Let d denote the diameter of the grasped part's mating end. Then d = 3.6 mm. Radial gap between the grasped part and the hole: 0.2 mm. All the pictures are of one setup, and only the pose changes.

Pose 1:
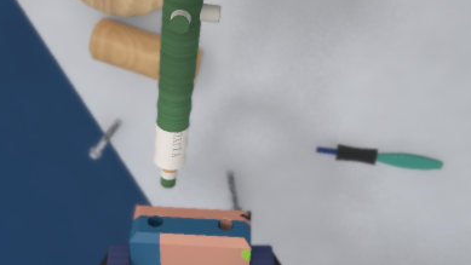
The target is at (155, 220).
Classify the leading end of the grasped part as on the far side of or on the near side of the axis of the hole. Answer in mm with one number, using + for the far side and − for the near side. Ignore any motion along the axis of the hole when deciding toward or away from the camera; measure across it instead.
2
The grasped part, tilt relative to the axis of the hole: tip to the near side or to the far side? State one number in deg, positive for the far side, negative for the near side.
1.4
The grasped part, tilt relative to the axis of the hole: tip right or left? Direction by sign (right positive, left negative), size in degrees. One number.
-4.9
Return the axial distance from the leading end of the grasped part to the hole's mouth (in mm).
11

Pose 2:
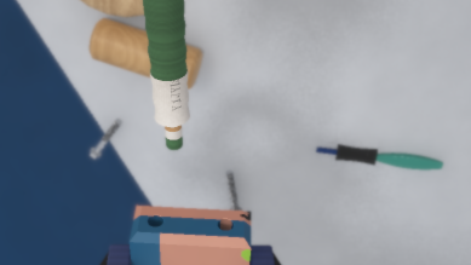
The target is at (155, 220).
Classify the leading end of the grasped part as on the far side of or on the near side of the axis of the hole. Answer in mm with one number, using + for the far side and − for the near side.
-2
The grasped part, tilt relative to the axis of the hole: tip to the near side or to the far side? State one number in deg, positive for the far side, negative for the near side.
-0.5
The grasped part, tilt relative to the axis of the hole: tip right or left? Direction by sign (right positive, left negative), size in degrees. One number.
2.3
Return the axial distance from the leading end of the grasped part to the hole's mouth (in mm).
25

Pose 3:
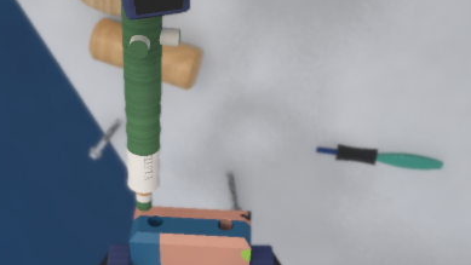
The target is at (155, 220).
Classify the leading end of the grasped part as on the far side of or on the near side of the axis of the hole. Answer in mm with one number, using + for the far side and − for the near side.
-2
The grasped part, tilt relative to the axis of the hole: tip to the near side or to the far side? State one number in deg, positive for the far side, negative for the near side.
-0.2
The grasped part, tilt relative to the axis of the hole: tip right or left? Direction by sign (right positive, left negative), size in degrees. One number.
-2.8
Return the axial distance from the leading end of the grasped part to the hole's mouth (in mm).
8

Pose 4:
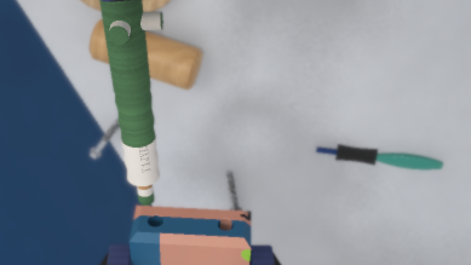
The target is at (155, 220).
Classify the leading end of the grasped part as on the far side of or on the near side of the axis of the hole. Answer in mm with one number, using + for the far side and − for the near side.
-4
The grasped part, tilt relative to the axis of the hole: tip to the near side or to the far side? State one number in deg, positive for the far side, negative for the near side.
-1.2
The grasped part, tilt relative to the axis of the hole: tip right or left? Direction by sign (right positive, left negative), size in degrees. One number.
2.2
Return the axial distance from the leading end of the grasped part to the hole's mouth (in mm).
11

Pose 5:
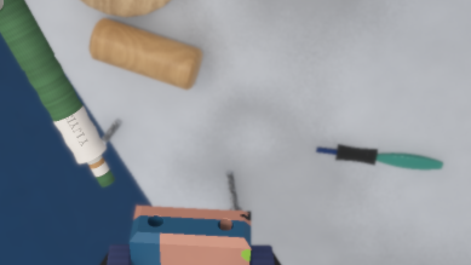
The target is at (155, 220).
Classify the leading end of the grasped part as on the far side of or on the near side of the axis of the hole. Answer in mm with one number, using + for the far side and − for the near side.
-1
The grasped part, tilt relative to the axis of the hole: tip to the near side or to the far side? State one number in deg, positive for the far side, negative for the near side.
-19.3
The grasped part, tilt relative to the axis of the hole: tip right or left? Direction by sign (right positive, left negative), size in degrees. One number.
21.6
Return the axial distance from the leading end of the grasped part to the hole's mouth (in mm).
15

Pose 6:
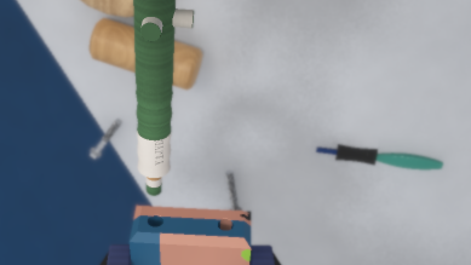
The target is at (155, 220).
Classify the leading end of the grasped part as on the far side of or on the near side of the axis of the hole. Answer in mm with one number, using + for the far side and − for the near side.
-1
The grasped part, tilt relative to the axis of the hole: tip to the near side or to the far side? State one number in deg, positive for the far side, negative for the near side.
2.2
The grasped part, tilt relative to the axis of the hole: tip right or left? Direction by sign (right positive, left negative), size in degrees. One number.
-2.6
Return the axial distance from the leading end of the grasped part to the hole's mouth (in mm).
11
